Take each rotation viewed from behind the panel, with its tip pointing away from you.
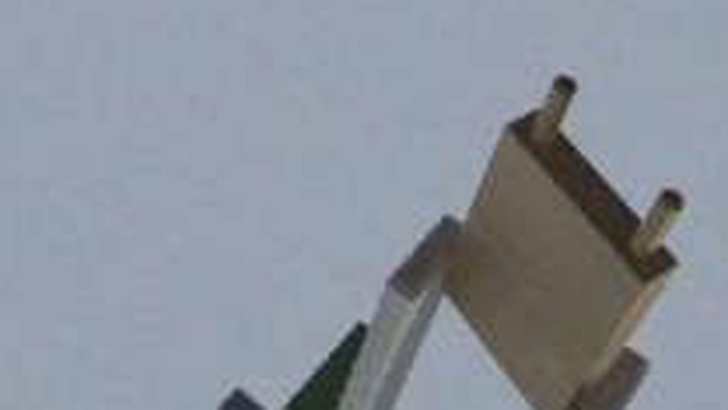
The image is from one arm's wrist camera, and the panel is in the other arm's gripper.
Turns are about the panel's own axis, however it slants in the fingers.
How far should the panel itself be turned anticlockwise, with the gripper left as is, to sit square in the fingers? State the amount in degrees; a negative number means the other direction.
-18

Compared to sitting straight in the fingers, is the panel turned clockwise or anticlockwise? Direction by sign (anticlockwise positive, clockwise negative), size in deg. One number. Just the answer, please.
18

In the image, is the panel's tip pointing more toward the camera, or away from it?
Toward
